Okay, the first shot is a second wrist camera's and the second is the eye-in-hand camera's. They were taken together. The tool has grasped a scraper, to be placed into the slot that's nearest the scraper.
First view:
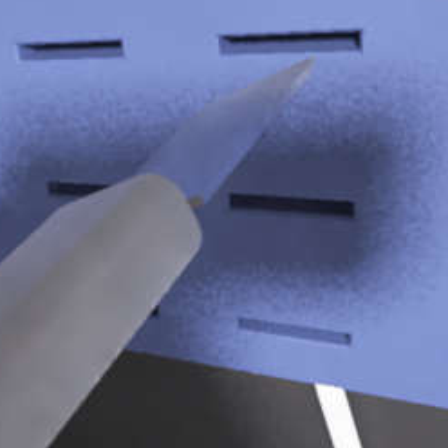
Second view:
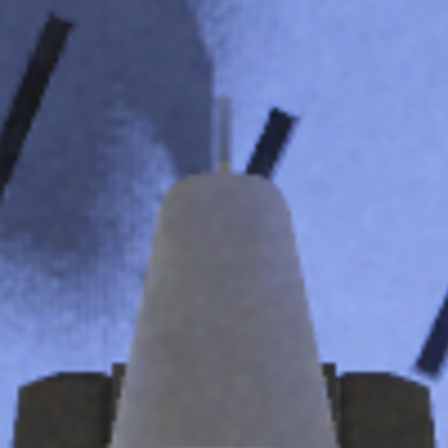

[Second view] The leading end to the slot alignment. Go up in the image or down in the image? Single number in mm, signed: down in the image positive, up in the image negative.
4.2

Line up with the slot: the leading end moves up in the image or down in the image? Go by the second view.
down

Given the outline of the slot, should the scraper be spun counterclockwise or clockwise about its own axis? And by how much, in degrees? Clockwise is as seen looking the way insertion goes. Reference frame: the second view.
clockwise, 23°

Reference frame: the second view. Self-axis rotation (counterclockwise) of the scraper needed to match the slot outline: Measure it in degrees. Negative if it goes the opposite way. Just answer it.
-23

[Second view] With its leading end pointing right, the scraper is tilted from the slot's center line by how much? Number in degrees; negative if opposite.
1

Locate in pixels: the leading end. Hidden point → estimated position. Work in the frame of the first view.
(261, 80)

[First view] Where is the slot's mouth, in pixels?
(285, 44)

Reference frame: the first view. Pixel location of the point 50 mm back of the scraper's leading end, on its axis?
(150, 202)

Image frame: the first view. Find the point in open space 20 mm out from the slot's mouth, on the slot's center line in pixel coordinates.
(249, 81)

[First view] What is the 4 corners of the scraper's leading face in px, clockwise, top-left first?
(214, 100), (312, 55), (314, 59), (216, 103)

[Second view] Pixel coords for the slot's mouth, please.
(246, 200)

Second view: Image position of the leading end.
(223, 179)

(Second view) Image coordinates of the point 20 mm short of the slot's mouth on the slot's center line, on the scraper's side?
(250, 231)

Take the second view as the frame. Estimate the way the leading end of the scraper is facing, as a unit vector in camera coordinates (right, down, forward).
[0.00, -0.16, 0.99]

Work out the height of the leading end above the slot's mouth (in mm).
6.2 mm

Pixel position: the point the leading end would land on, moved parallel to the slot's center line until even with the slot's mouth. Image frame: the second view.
(223, 170)

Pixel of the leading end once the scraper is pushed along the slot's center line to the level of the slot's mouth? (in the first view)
(272, 69)
